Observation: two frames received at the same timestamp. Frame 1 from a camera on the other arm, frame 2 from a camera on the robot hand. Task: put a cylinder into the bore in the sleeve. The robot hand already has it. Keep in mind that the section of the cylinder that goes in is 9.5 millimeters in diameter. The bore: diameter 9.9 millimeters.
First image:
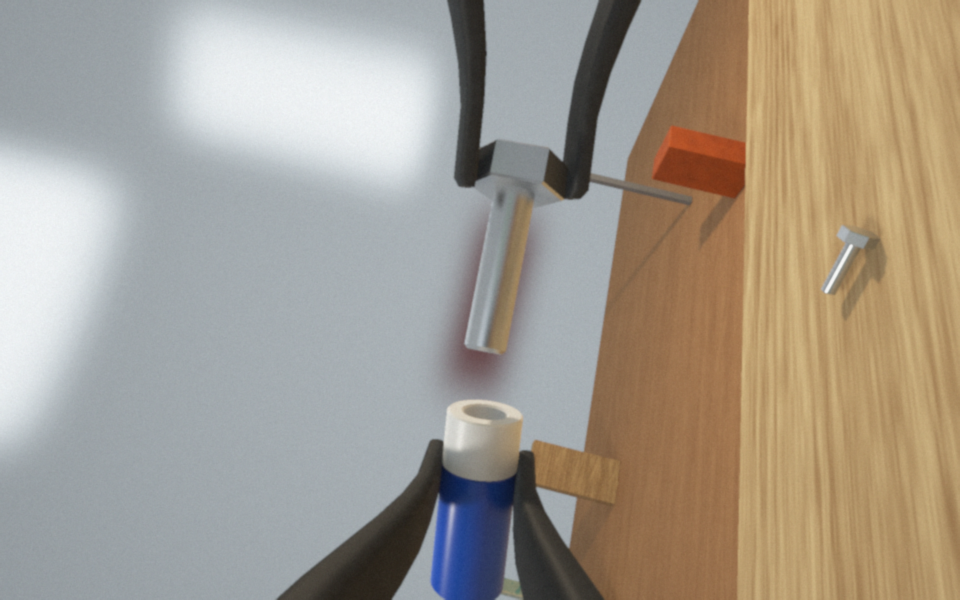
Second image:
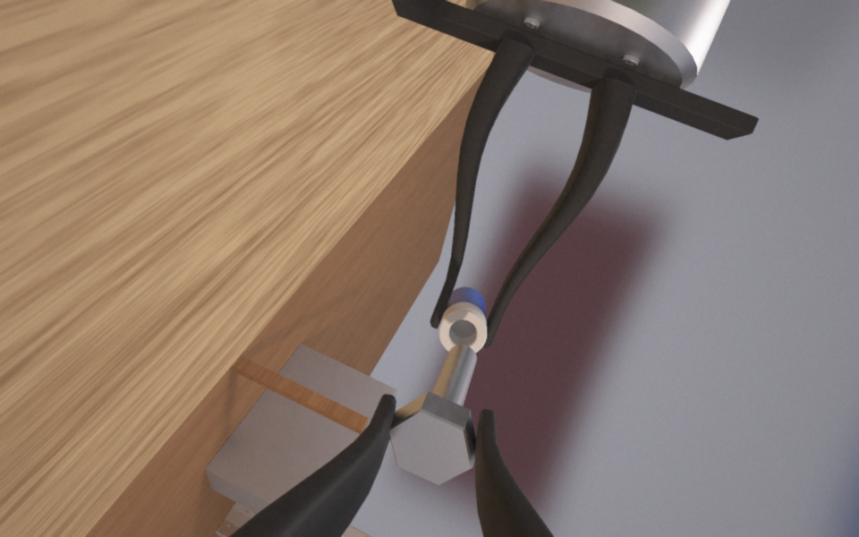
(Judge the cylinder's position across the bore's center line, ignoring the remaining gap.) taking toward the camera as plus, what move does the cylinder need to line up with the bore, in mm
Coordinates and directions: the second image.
+3.9 mm
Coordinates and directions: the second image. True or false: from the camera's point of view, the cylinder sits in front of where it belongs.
False
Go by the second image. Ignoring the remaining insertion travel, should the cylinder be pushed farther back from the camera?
No.
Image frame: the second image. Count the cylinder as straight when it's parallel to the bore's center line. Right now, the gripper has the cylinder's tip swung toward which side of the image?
Right
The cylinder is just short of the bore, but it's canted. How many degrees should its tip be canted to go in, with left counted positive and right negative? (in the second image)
+8°
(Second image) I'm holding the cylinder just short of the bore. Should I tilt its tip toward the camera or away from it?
Away from the camera.
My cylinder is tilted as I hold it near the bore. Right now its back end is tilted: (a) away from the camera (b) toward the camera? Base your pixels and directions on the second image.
a
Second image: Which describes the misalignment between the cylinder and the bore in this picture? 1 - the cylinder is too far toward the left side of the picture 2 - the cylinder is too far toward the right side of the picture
2
